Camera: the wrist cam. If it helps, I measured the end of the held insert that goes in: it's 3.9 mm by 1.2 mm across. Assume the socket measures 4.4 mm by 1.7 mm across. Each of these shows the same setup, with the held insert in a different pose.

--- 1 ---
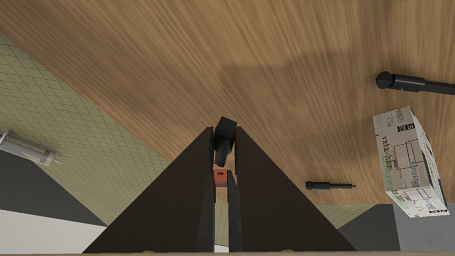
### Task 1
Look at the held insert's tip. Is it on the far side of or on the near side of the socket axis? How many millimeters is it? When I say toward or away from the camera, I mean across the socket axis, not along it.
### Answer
0.0 mm

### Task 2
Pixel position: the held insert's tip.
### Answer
[219, 166]

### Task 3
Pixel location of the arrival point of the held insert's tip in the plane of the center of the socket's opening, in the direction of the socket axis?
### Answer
[220, 173]

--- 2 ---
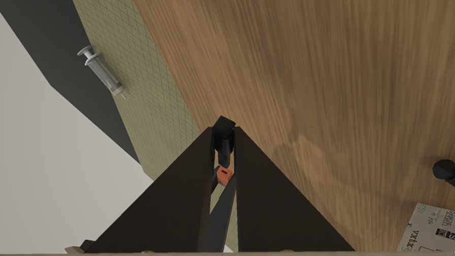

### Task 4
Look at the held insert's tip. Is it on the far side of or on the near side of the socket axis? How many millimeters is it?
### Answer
near side, 0.2 mm

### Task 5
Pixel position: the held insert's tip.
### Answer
[224, 166]

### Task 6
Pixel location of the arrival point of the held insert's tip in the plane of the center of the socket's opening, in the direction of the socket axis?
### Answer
[224, 171]

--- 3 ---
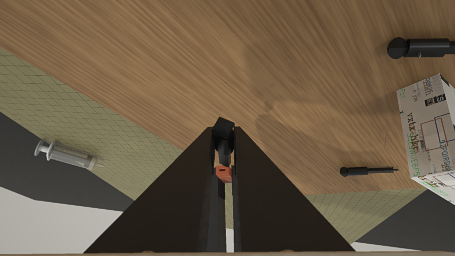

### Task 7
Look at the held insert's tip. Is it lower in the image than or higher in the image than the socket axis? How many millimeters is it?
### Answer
higher, 0.7 mm

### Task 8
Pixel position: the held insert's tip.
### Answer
[225, 165]

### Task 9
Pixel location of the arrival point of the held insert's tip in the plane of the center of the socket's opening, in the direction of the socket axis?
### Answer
[227, 168]

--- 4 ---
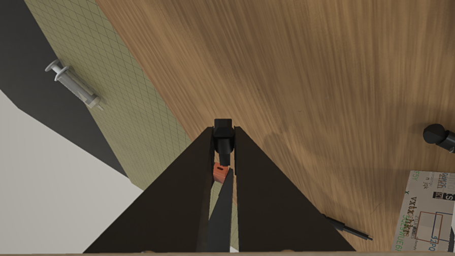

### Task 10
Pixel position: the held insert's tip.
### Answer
[225, 165]

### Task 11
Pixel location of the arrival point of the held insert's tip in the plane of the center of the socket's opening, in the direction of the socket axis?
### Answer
[225, 168]

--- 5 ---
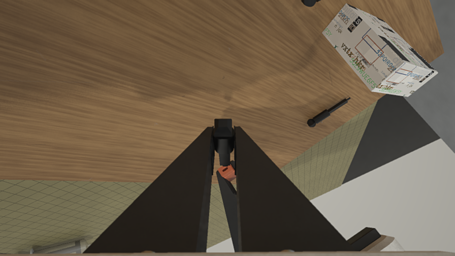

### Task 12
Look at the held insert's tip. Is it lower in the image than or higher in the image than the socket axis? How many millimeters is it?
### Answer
lower, 0.4 mm

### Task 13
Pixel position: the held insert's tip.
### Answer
[225, 165]

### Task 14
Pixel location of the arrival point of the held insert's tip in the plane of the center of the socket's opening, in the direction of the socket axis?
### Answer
[229, 169]

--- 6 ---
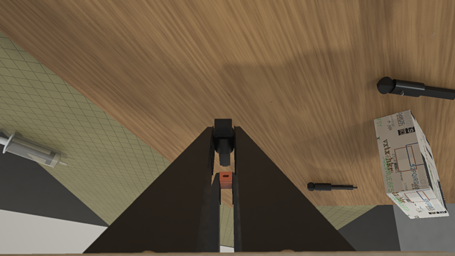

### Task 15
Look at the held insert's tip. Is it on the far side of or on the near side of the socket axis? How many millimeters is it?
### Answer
0.0 mm

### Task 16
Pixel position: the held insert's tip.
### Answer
[225, 165]

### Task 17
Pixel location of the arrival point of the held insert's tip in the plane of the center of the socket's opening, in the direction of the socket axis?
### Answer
[225, 175]

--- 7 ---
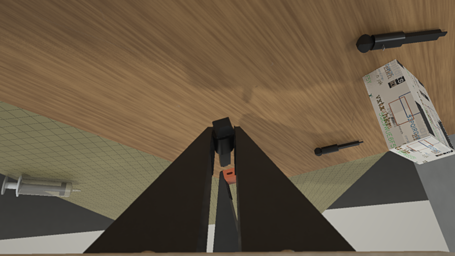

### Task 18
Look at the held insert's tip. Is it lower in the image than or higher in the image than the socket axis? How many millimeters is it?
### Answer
0.0 mm

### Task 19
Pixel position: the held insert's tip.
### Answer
[225, 165]

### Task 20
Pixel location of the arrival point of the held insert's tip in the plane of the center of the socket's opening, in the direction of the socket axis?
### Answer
[229, 173]

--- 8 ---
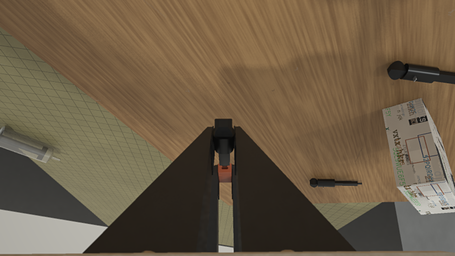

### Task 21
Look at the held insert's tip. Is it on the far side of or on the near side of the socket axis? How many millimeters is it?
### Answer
near side, 0.1 mm

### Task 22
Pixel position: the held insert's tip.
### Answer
[224, 165]

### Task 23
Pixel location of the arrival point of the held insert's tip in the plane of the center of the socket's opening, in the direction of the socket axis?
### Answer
[224, 167]
